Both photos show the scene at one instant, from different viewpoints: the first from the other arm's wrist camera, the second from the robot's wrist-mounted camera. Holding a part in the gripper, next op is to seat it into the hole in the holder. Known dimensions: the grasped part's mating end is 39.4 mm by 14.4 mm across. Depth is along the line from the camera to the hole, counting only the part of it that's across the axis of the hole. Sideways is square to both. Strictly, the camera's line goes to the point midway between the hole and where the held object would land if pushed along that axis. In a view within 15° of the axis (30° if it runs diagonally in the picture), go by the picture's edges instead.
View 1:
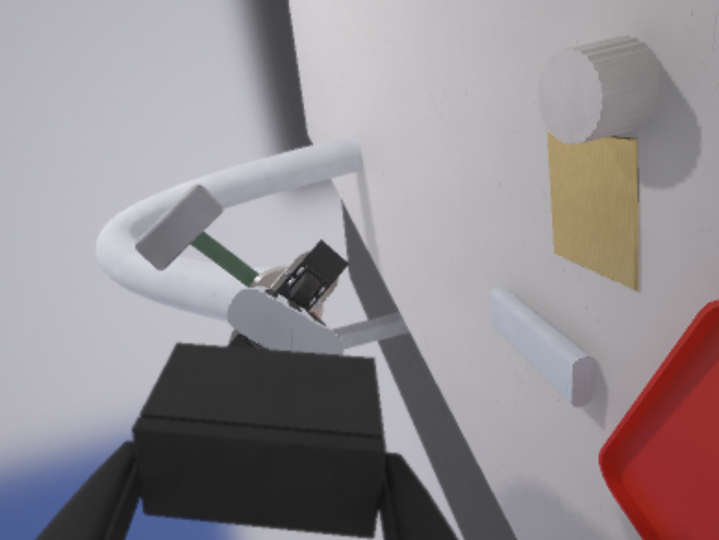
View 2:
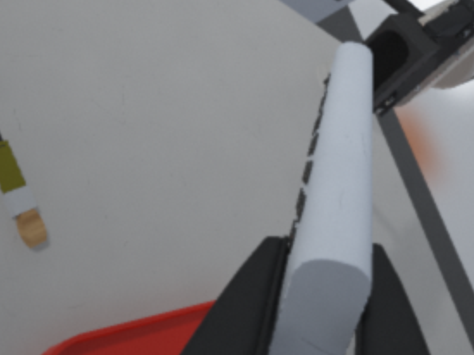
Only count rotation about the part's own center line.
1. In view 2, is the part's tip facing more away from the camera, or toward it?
away

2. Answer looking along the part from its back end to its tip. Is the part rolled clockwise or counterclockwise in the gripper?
clockwise

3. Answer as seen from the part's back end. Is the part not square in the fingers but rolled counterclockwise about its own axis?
no

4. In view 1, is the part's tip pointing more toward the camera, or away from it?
toward
